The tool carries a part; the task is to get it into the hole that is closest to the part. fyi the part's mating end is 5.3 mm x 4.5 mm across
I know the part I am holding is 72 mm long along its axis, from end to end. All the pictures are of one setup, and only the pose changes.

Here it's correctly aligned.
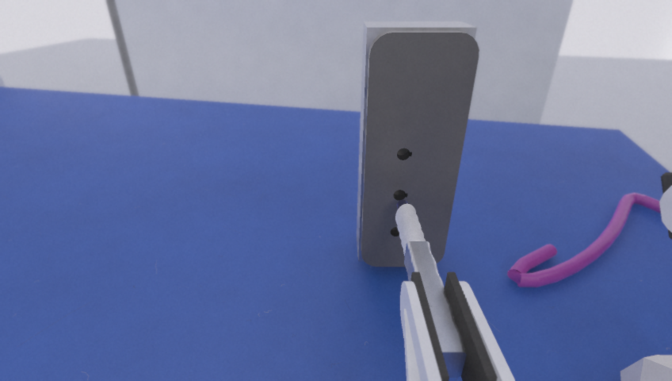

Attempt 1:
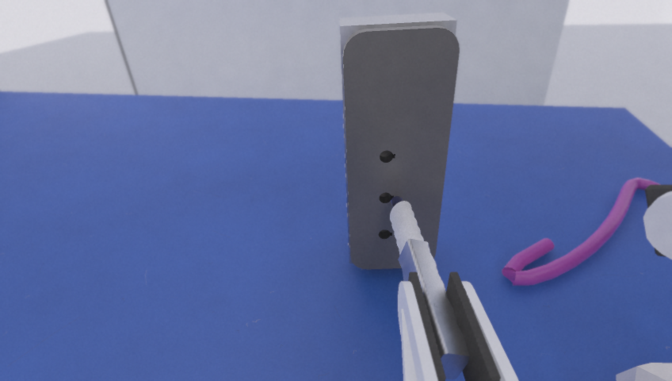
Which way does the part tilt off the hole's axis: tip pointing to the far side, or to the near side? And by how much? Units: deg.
0 degrees
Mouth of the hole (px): (385, 198)
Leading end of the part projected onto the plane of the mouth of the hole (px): (395, 197)
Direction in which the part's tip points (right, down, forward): [-0.04, -0.52, 0.85]

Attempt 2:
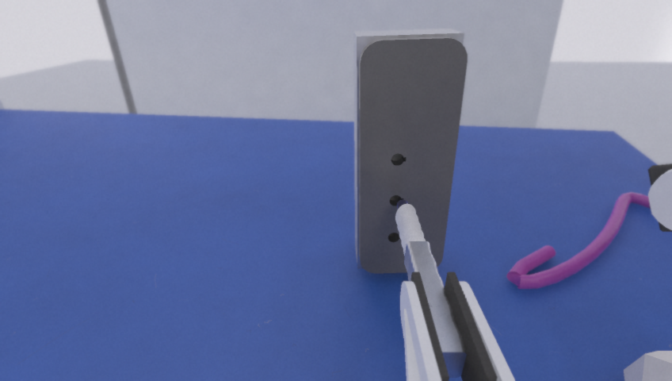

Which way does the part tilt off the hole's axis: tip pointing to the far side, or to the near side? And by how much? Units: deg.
1 degree to the near side

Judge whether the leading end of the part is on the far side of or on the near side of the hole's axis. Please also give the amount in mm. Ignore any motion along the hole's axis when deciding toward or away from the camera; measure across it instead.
2 mm to the near side
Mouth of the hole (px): (395, 200)
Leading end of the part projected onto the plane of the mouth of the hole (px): (399, 195)
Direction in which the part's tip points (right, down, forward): [0.00, -0.49, 0.87]

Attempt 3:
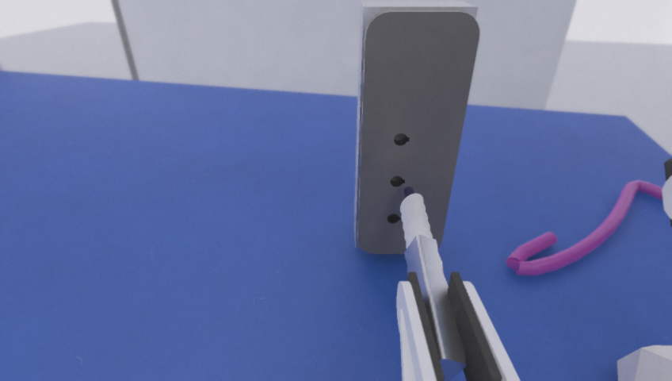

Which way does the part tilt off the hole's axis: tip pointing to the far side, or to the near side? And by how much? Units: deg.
4 degrees to the near side
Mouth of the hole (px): (396, 181)
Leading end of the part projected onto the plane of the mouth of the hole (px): (406, 181)
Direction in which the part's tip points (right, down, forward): [0.03, -0.59, 0.80]
